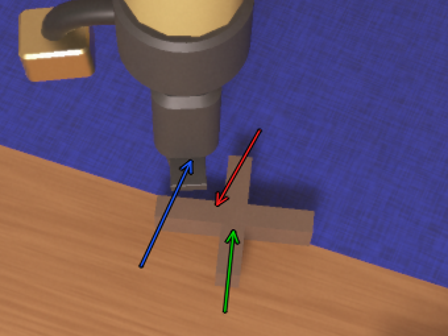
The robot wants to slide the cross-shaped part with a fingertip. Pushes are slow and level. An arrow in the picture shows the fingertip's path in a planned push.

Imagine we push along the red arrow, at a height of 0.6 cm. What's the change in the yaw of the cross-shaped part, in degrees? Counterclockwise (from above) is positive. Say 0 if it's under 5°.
22
